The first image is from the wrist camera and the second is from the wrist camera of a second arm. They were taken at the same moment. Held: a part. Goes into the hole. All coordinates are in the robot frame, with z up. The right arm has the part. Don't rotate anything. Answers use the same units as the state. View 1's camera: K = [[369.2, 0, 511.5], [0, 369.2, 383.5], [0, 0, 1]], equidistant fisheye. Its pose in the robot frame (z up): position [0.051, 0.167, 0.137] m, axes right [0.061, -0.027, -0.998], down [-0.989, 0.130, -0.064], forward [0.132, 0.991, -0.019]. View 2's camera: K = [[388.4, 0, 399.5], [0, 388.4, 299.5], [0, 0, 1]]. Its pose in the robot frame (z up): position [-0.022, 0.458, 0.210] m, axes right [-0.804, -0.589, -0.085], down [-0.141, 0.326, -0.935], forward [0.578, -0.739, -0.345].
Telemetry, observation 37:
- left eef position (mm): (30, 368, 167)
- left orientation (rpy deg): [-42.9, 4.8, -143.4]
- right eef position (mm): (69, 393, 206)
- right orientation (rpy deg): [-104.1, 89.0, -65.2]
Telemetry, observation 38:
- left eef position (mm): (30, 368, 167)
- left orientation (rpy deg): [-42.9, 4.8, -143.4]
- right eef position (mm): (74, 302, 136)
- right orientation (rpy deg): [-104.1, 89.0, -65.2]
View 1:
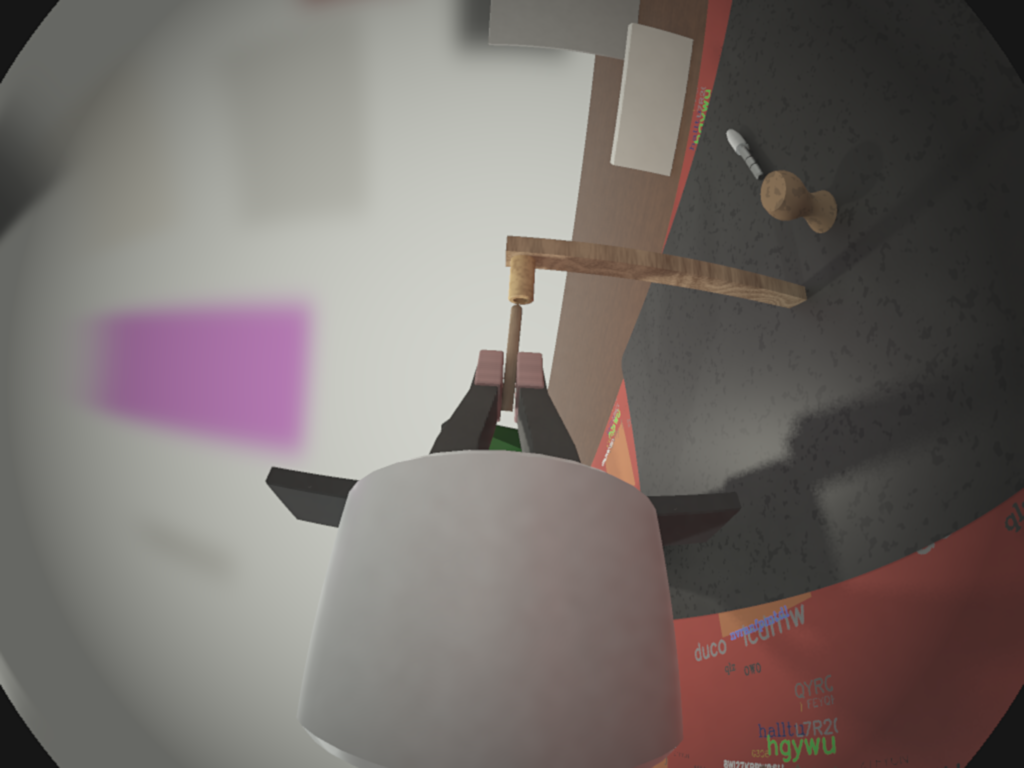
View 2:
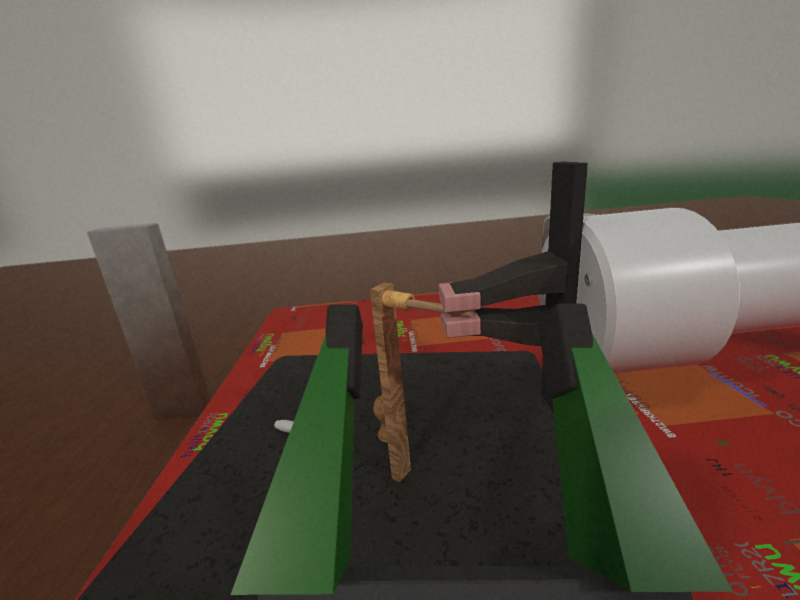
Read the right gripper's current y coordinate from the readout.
302 mm
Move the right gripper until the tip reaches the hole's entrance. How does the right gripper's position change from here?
(0, -4, -1)
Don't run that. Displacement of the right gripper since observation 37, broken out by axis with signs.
(5, -91, -70)
